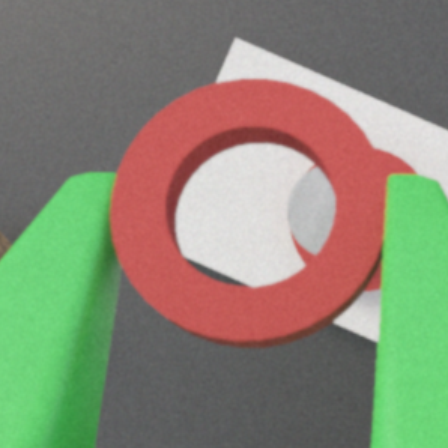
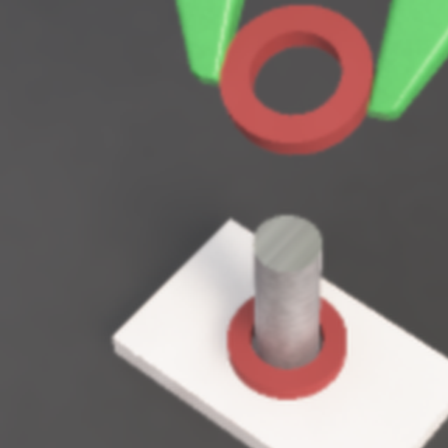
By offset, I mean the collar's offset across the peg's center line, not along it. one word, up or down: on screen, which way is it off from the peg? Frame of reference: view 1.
down
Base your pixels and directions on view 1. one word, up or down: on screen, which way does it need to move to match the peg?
up
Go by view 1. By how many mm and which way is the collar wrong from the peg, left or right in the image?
1 mm left
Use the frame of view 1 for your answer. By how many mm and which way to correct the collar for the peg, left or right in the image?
1 mm right
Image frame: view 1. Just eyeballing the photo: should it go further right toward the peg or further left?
It should go further right.
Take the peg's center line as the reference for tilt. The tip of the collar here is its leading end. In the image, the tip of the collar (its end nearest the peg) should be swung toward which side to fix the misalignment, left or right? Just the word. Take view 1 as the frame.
right
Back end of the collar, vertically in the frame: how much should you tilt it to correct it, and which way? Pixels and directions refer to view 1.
15°, down
